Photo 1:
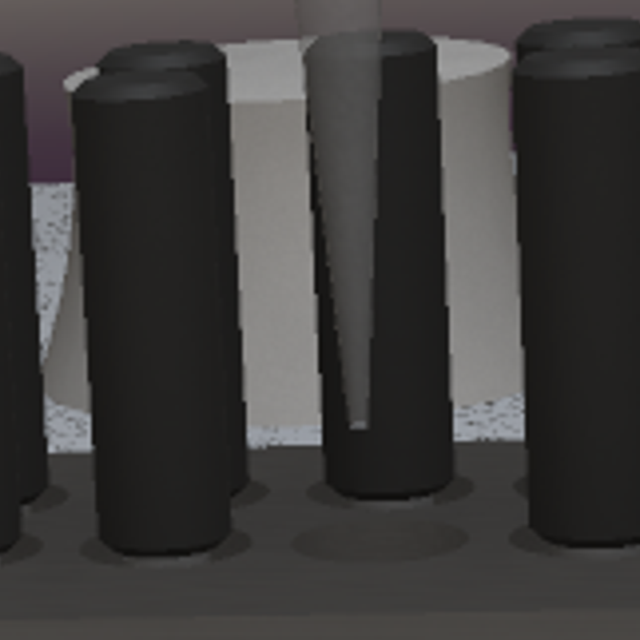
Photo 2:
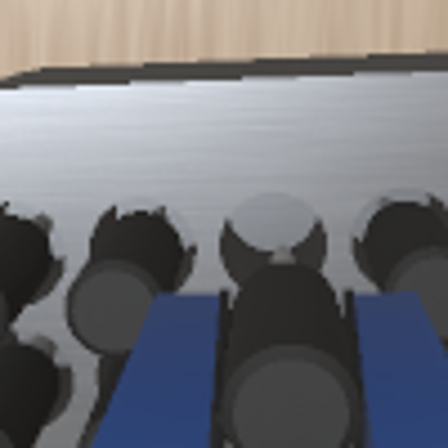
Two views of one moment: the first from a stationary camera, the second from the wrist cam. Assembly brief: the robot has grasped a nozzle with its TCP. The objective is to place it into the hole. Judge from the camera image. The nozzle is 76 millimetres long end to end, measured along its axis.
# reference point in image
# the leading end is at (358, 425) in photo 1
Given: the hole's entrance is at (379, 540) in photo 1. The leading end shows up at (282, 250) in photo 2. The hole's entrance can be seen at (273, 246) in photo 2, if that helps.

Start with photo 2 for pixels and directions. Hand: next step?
It's lined up and straight, so slide it straight in.
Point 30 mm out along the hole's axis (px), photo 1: (362, 175)
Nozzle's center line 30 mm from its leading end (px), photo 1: (340, 55)
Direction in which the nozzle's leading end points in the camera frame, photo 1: [0.09, 0.98, 0.20]
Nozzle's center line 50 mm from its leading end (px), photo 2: (287, 339)
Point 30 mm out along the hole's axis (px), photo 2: (274, 290)
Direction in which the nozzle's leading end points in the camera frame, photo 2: [0.00, -0.07, 1.00]
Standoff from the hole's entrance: 9.8 mm
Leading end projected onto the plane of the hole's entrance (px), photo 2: (281, 237)
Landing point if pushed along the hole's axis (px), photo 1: (364, 544)

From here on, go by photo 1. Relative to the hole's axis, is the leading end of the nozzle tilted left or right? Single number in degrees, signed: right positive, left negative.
0
